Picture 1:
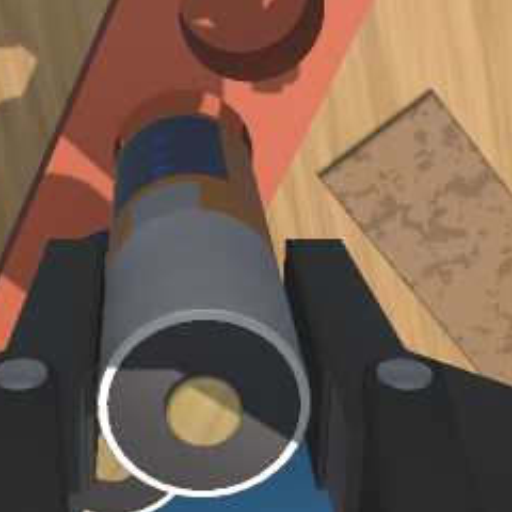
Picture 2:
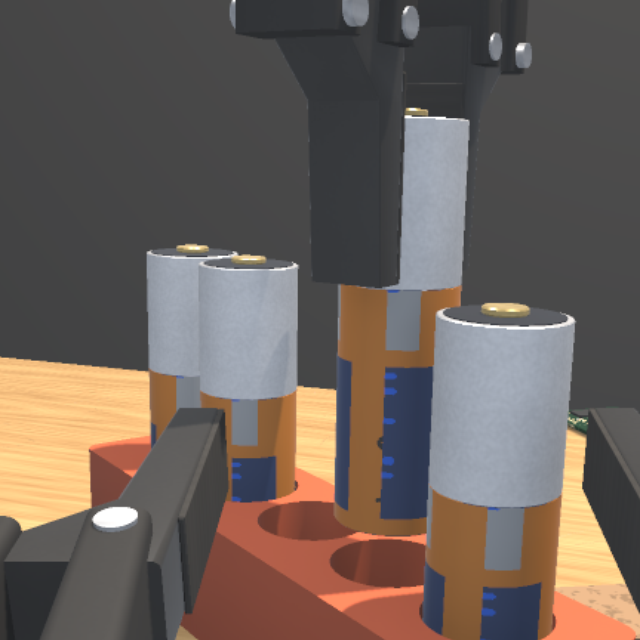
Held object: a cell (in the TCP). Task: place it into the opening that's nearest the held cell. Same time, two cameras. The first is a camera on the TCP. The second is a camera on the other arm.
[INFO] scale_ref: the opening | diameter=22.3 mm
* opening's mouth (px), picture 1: (183, 156)
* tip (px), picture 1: (183, 175)
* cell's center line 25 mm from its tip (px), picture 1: (188, 236)
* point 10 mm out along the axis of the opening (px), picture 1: (185, 177)
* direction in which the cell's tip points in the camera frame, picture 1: [0.00, -0.35, 0.94]
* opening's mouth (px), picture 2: (390, 561)
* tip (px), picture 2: (391, 516)
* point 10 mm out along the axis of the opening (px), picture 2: (392, 510)
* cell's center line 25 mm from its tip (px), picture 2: (396, 382)
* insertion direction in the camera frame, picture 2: [-0.03, 0.97, 0.22]
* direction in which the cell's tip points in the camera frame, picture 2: [-0.03, 0.97, 0.22]
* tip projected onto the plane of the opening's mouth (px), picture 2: (390, 562)
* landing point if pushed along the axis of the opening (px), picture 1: (181, 157)
